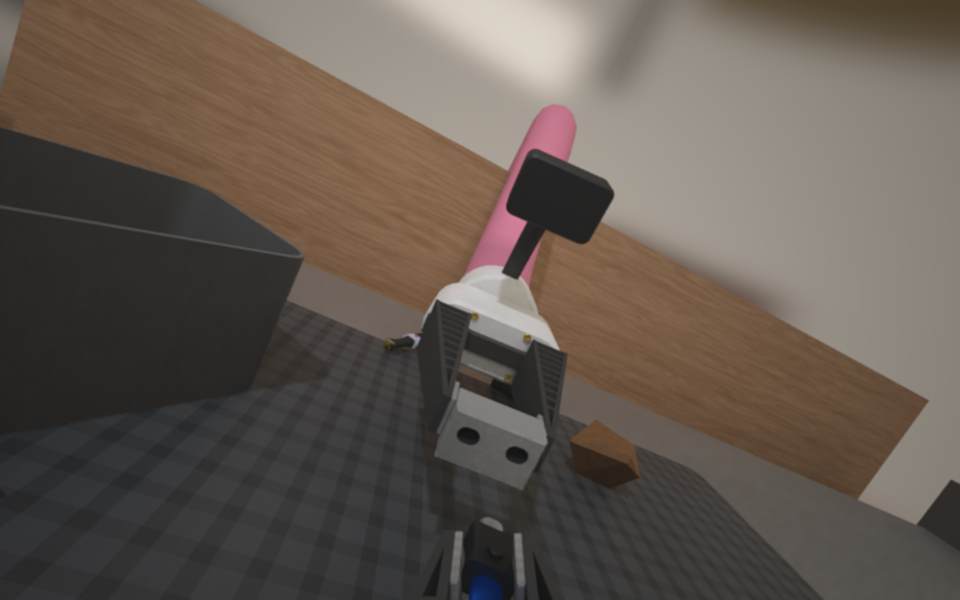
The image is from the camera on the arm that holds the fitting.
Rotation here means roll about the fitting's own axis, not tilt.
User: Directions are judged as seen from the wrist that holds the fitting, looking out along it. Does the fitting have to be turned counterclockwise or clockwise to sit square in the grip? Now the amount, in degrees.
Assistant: 23° counterclockwise
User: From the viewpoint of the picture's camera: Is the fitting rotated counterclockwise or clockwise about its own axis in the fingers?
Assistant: clockwise
